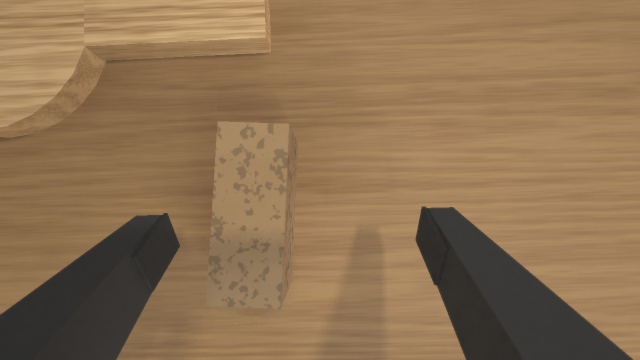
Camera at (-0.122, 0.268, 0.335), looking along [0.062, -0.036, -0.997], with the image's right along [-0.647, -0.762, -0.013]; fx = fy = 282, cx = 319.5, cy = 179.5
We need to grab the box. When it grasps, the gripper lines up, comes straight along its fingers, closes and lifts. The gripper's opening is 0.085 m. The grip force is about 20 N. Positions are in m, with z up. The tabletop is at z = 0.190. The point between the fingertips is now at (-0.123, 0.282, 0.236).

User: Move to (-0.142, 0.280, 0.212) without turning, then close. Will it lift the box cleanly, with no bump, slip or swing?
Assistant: No
